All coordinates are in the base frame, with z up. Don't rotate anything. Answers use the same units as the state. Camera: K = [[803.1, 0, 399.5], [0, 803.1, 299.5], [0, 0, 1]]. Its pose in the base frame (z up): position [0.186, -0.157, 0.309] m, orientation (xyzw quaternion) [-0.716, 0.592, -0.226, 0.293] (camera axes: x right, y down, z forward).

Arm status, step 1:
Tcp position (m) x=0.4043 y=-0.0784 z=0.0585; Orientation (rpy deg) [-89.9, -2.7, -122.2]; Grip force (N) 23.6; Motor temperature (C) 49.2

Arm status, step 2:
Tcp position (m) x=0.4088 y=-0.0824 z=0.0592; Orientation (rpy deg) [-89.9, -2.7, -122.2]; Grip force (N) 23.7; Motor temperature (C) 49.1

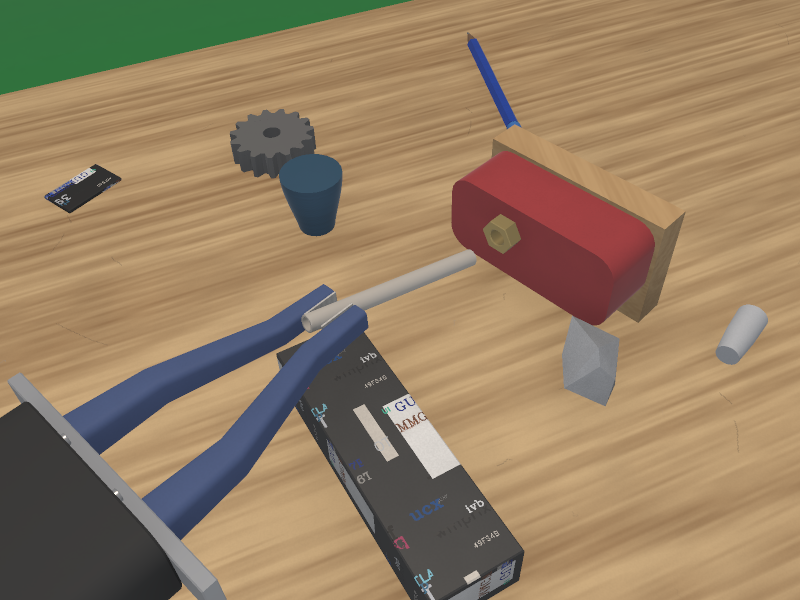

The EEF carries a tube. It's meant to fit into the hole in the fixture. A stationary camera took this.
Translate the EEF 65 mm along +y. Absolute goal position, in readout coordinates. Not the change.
x=0.4088 y=-0.0174 z=0.0592

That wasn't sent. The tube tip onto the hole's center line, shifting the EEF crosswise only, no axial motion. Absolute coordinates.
x=0.4088 y=-0.0824 z=0.0591

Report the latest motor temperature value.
49.1 C
